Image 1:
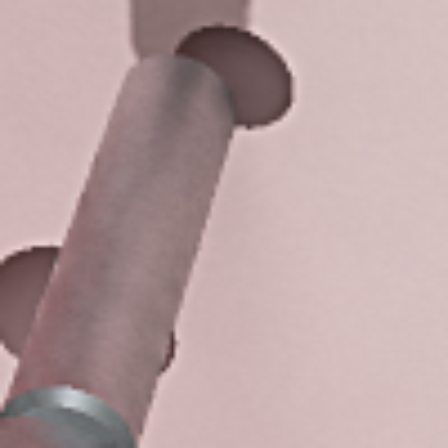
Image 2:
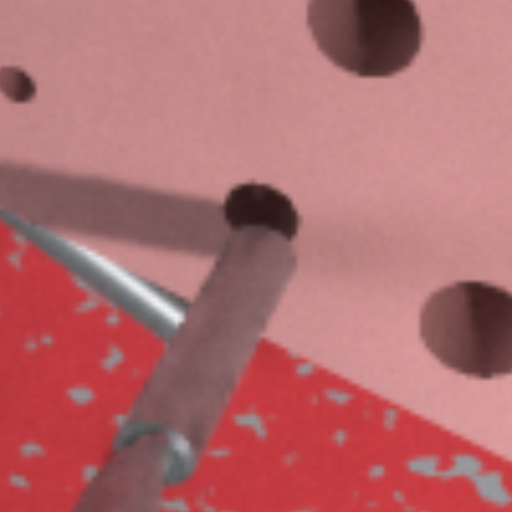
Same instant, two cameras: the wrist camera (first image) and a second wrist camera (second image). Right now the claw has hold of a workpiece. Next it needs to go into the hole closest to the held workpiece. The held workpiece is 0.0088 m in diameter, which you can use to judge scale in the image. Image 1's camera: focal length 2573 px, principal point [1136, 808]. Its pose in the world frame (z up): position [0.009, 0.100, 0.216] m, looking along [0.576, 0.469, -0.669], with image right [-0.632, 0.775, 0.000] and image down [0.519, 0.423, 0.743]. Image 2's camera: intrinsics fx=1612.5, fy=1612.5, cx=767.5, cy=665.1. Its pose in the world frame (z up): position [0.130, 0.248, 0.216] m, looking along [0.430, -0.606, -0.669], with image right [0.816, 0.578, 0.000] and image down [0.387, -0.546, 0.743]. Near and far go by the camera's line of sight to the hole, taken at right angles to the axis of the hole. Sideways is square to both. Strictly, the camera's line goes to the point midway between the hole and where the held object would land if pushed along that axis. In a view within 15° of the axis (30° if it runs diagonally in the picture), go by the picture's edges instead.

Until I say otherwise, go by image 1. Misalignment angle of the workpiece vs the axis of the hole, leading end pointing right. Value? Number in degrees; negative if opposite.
-2.8
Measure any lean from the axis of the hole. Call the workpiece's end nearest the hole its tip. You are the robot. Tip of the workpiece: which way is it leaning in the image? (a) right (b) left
b
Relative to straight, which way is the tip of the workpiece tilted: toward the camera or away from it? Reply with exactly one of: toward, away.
away
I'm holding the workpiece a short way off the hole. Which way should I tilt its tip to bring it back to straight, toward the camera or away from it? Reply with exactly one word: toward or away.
toward
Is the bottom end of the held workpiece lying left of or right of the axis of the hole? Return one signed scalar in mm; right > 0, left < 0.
-3
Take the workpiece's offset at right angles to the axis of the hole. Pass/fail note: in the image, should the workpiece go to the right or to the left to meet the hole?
To the right
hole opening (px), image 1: [233, 78]
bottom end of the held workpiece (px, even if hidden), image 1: [181, 99]
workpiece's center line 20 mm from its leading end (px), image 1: [134, 239]
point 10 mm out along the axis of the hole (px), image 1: [203, 149]
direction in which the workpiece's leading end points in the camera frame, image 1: [-0.08, -0.71, 0.70]
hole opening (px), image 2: [261, 215]
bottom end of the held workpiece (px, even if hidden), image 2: [263, 252]
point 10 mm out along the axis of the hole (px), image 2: [244, 260]
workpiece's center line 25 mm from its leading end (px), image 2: [206, 358]
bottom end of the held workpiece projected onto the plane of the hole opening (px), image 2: [268, 238]
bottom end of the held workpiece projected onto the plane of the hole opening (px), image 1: [190, 77]
